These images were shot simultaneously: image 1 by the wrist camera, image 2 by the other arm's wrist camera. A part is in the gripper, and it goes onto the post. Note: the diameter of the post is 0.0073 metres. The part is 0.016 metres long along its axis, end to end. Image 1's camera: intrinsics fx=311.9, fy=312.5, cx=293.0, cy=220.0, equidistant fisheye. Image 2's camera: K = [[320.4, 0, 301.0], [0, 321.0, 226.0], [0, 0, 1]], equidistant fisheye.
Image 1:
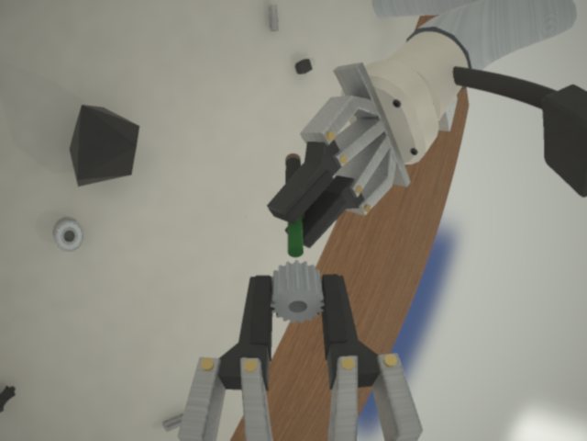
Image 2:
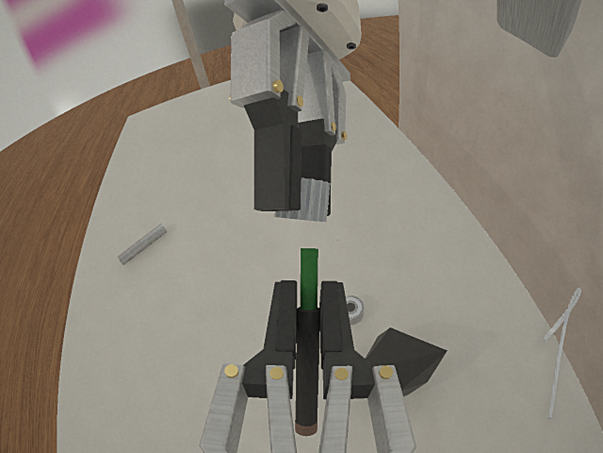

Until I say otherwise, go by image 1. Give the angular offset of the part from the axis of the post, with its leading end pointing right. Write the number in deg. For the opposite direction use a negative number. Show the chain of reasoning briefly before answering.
Leading end at (296, 278)
10 mm back along its center line: (297, 295)
If it were straight, that would be at (296, 297)
The difference has a component of 0.5 px right
At about 2.39 px/mm, that's 0.5 / 2.39 = 0.2 mm
Its back end leans asin(0.2 / 10) = 1° that way, so its leading end points left
Answer: -1

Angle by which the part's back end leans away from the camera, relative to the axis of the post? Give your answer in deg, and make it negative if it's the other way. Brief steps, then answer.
Leading end at (296, 278)
10 mm back along its center line: (297, 295)
If it were straight, that would be at (296, 297)
The difference has a component of 1.5 px towards the camera
At about 1.4 px/mm, that's 1.5 / 1.4 = 1.1 mm
Its back end leans asin(1.1 / 10) = 6° that way, so its leading end points away from the camera
Answer: -6

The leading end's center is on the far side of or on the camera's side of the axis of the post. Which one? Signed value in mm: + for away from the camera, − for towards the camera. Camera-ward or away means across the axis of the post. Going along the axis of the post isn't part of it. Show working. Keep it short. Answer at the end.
Image 1: leading end at (296, 278), post at (295, 252)
Image 2: leading end at (300, 219), post at (309, 248)
Let g be the gap along the axis, d the offset away from image 1's camera, and s the offset to the right in image 1
s ≈ 0.0 mm
In image 1 it looks 11.7 mm out along the axis: 0.72 g + 0.7 d = 11.7
In image 2 it looks 12.1 mm out along the axis: 1.0 g + 0.01 d - 0.03 s = 12.1
Solving: g = 12.1 mm, d = 4.3 mm
Answer: 4.3
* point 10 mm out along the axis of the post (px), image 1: (296, 268)
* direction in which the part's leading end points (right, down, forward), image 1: [-0.03, -0.56, 0.83]
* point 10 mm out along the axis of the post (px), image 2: (309, 224)
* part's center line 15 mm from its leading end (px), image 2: (303, 184)
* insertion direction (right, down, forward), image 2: [-0.01, 1.00, -0.04]
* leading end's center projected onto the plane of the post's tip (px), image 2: (300, 248)
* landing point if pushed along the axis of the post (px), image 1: (295, 258)

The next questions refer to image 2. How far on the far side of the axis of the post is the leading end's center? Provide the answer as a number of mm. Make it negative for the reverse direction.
2.1
